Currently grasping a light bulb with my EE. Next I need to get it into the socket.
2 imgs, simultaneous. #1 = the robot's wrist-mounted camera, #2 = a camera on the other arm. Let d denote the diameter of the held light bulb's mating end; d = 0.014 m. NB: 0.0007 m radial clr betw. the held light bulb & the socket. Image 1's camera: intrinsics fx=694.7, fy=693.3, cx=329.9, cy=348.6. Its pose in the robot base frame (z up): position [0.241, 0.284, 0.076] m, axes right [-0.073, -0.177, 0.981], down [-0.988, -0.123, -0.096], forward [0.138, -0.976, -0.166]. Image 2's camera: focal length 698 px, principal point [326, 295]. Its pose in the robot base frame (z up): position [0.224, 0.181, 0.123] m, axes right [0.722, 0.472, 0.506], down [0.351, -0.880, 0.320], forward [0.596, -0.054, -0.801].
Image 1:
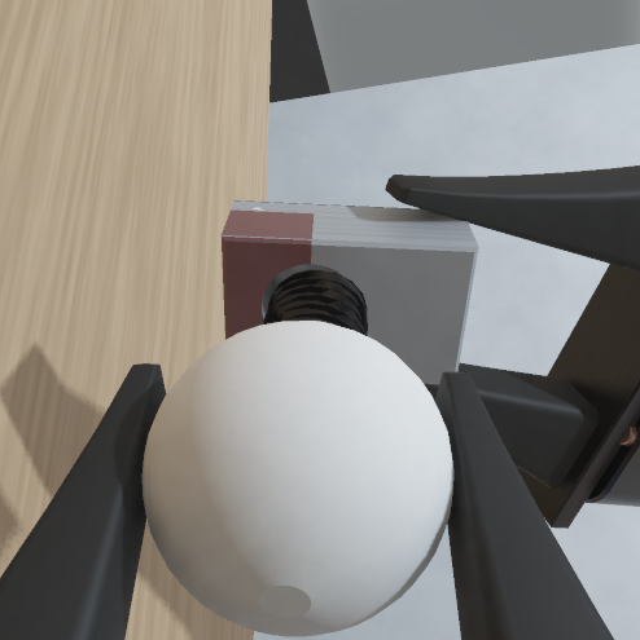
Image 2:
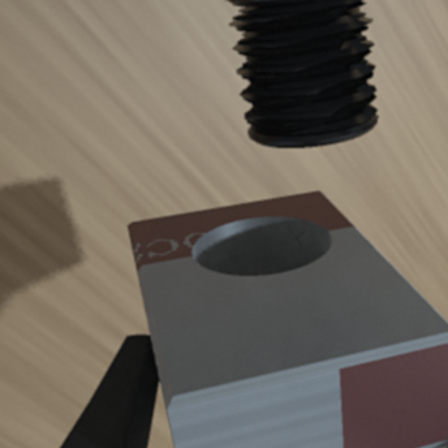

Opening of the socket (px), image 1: [310, 308]
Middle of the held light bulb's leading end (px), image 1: [317, 310]
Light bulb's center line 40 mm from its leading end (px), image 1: [292, 535]
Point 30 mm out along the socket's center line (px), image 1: [302, 425]
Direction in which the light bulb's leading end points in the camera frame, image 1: [0.04, -0.56, 0.83]
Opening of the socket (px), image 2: [262, 243]
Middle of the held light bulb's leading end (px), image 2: [313, 130]
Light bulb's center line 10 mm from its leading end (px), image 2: [301, 27]
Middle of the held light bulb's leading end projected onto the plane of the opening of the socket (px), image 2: [319, 237]
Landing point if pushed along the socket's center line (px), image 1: [319, 273]

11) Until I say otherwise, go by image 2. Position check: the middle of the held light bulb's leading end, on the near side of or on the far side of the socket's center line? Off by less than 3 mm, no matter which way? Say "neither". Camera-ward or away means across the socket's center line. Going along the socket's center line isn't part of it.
neither

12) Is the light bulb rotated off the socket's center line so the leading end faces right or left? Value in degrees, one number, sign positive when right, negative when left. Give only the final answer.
3

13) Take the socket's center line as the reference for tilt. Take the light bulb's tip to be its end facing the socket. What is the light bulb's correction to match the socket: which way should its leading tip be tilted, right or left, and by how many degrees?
Left, 3 degrees

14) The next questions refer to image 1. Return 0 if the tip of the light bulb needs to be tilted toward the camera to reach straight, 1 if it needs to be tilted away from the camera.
1

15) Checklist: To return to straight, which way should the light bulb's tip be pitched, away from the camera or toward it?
The tip should be pitched 3° away from the camera.
